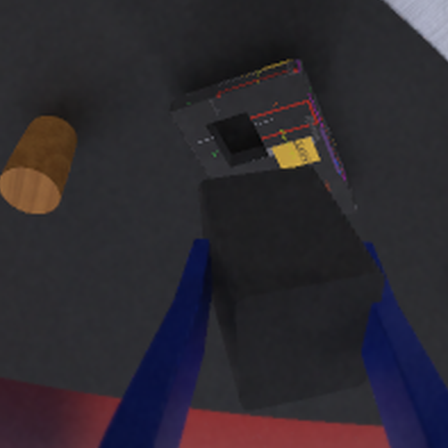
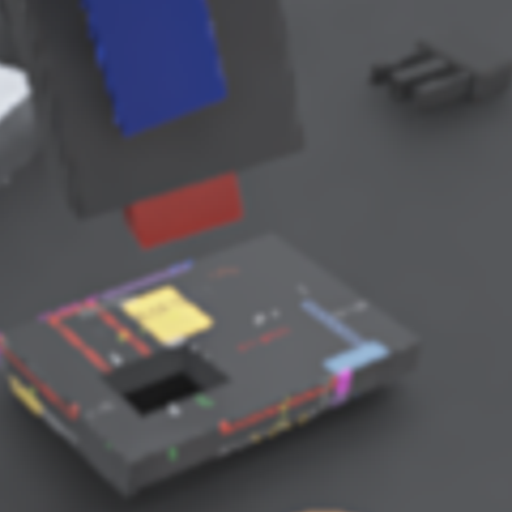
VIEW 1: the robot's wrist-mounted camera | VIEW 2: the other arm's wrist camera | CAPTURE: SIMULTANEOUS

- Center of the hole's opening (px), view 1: (238, 140)
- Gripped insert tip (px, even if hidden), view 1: (249, 208)
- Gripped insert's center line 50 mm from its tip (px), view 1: (295, 315)
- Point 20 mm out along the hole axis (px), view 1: (235, 179)
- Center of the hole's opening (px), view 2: (164, 378)
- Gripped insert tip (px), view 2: (184, 224)
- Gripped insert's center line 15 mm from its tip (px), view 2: (167, 144)
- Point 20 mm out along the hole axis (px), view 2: (172, 291)
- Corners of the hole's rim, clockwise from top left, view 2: (96, 375), (185, 340), (233, 380), (142, 417)
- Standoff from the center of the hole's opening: 3.09 cm
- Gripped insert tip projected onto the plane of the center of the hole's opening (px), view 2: (172, 361)
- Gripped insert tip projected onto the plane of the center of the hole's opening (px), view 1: (252, 147)
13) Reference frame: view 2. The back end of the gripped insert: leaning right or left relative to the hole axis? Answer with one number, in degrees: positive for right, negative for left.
-17
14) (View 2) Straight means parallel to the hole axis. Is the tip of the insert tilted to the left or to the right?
The tip is tilted to the right.
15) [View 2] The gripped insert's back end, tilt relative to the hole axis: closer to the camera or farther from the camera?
Farther
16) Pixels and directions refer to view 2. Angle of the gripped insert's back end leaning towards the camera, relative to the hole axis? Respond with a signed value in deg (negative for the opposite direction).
-11
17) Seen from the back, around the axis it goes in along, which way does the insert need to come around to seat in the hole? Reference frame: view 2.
Counterclockwise
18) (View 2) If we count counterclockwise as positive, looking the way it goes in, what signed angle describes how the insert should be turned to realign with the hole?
22°
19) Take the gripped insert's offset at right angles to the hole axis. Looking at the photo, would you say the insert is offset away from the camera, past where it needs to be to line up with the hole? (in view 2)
Yes
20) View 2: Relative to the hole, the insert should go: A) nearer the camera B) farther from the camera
A
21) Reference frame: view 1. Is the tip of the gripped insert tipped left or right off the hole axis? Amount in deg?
Left, 14°
